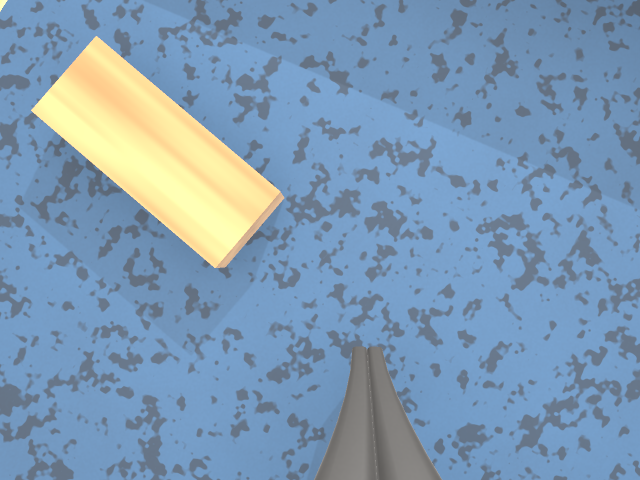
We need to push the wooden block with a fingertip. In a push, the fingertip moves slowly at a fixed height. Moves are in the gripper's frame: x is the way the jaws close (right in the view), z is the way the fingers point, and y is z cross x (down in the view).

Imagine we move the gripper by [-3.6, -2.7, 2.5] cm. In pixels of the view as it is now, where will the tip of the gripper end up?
[211, 200]

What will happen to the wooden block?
It slides along with almost no turn.

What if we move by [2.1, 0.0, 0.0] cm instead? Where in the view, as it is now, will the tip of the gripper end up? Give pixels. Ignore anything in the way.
[454, 362]
